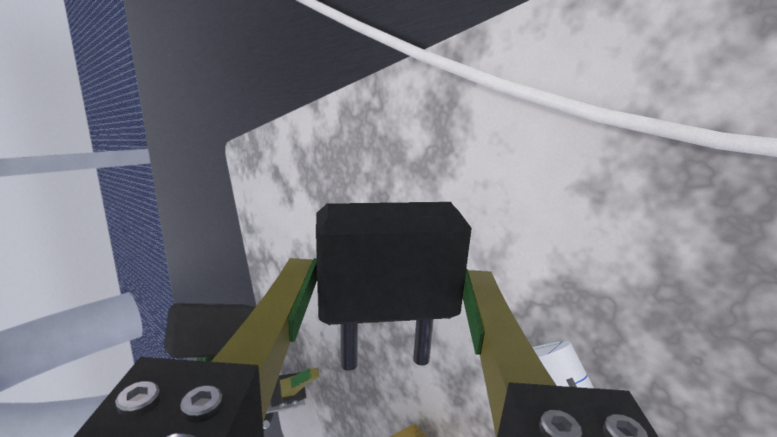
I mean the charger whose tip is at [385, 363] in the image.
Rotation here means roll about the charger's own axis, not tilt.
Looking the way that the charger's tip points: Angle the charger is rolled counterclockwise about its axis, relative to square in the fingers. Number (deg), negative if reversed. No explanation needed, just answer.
10

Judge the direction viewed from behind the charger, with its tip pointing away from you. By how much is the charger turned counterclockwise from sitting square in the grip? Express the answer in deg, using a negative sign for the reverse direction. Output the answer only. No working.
10

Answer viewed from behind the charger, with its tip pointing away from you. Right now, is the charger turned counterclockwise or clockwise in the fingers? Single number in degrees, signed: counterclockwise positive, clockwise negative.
10

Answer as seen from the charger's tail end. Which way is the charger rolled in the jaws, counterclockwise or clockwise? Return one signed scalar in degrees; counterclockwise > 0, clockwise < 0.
10
